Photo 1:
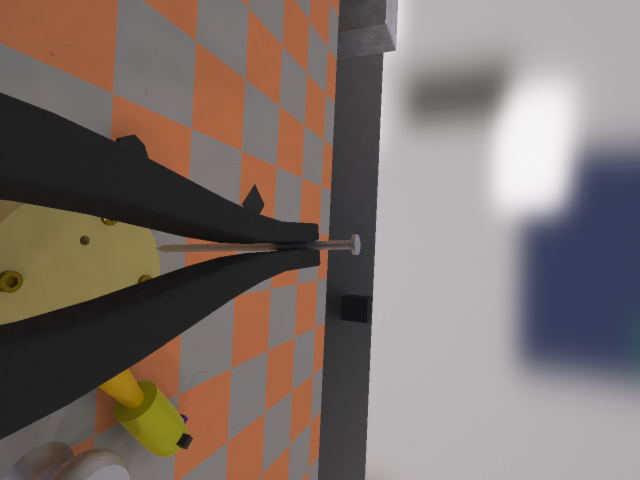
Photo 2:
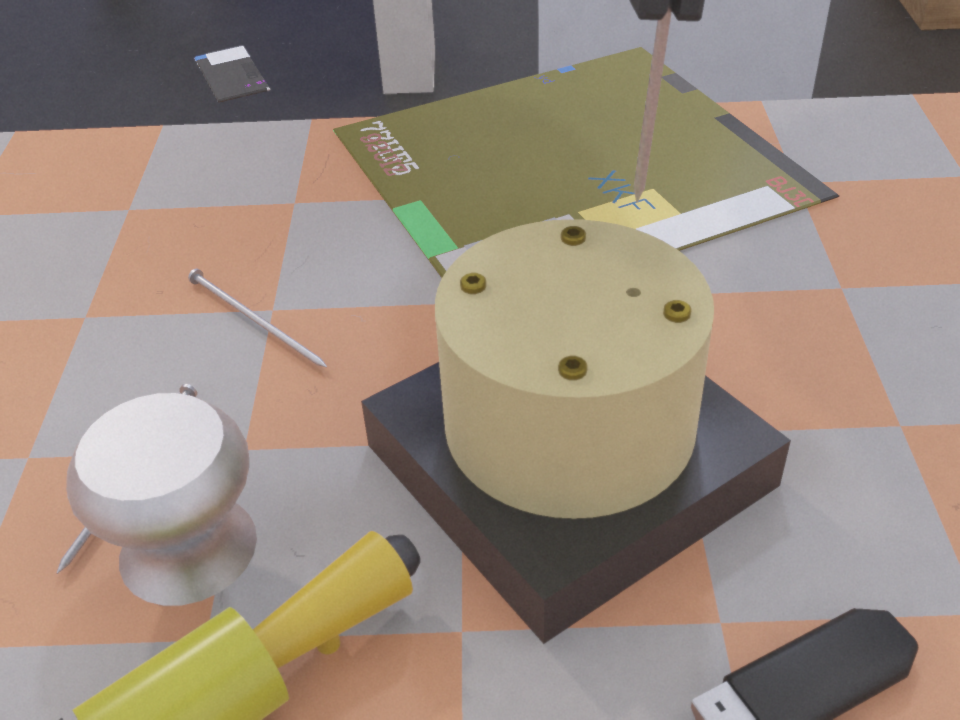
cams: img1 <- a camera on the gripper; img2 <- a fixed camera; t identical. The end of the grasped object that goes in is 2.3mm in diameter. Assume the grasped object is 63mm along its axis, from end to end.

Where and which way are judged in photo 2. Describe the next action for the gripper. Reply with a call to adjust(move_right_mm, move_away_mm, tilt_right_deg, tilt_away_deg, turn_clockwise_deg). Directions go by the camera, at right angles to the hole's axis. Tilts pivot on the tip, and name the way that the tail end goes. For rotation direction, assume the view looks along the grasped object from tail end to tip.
adjust(0.7, 4.0, -3, -1, 0)
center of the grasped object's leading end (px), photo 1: [156, 248]
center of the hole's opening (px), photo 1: [84, 240]
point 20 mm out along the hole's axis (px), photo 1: [130, 242]
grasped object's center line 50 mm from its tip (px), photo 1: [306, 245]
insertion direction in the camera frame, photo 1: [-0.93, -0.04, 0.37]
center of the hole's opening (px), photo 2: [633, 292]
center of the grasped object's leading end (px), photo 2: [636, 202]
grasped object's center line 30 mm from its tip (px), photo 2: [657, 63]
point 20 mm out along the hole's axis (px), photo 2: [639, 217]
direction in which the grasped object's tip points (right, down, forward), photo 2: [-0.02, 0.74, 0.68]
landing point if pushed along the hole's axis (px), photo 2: [629, 303]
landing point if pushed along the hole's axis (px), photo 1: [95, 245]
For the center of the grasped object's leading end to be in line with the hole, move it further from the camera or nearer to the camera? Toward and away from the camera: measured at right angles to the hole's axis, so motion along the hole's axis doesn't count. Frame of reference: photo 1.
nearer
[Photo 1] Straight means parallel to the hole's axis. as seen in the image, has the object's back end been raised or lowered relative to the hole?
it's been raised.
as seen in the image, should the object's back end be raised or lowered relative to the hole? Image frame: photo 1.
it should be lowered.
